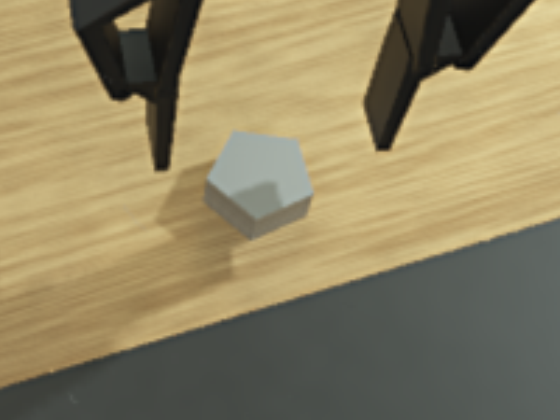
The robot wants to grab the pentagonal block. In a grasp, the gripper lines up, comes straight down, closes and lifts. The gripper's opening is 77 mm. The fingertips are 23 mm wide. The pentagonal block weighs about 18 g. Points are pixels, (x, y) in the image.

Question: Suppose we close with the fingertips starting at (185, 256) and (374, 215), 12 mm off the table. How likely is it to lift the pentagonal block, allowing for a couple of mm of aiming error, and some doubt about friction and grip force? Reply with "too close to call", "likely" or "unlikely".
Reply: too close to call
